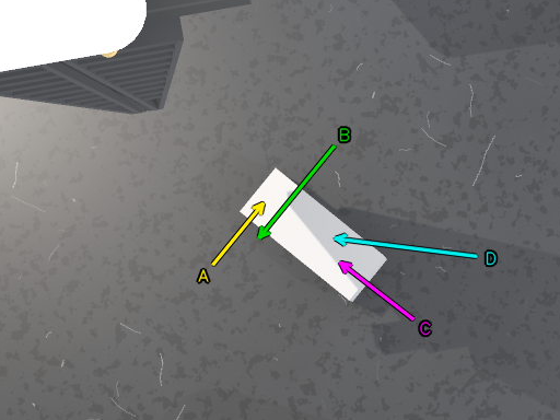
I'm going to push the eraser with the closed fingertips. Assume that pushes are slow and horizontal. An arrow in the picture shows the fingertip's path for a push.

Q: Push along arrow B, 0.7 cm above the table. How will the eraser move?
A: It slides, and turns counterclockwise by about 45° (seen from above).
